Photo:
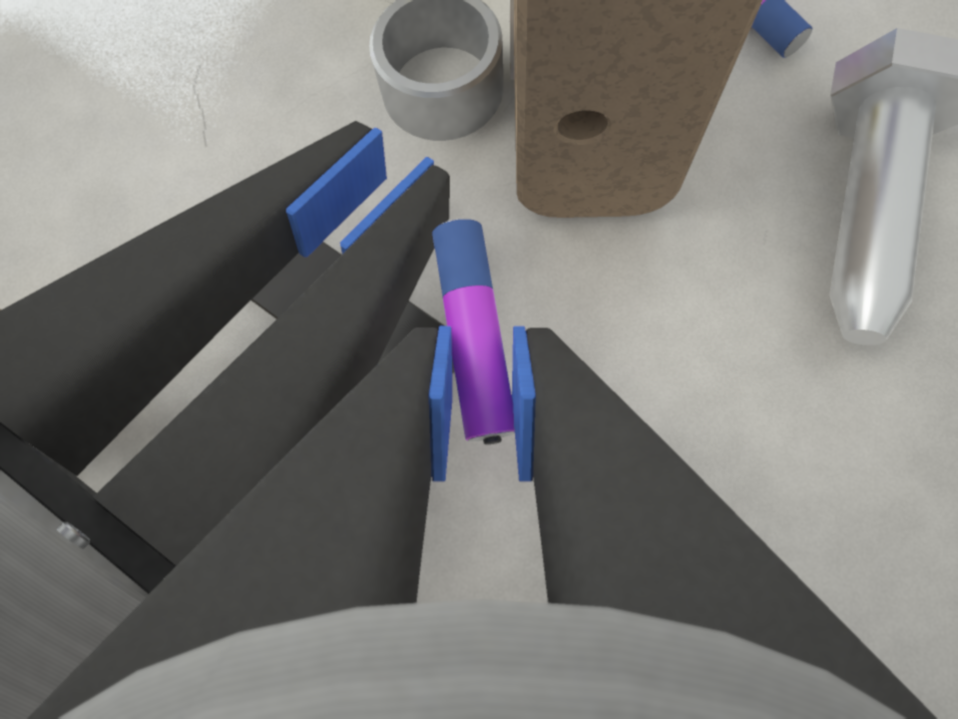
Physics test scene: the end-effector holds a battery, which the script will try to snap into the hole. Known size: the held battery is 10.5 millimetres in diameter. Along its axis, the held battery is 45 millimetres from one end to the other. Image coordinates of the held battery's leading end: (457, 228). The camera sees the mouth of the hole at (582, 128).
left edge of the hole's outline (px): (557, 129)
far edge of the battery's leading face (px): (459, 237)
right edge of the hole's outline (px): (607, 127)
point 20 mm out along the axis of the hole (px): (586, 209)
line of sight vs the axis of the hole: 55°
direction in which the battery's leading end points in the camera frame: [-0.16, -0.96, 0.21]
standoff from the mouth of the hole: 24.9 mm
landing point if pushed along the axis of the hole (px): (458, 125)

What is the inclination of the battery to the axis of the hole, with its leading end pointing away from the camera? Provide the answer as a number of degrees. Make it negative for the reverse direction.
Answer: -5

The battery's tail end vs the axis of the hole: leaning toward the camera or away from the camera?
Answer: away

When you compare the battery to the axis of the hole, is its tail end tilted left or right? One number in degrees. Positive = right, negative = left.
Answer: +9

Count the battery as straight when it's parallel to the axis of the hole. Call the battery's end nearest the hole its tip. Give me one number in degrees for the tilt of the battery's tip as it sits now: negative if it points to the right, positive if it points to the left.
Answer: +9°

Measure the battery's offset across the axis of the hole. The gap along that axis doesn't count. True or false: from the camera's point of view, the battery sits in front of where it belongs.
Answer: True

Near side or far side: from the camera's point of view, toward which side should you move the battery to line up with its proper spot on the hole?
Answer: Far side
